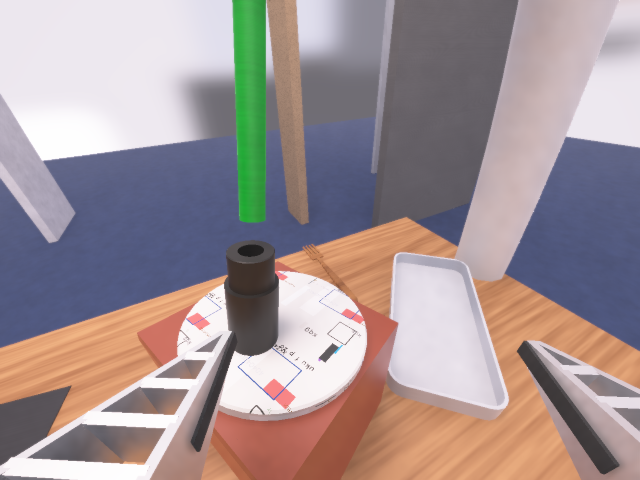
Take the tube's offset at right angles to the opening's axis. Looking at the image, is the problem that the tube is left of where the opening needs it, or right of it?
It's right of it.
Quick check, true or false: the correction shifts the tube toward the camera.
True
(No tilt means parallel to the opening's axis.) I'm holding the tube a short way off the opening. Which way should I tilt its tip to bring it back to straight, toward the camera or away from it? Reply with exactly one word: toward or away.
away
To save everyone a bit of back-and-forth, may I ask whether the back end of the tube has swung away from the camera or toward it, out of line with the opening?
Away
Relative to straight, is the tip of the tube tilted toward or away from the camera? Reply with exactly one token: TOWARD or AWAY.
TOWARD
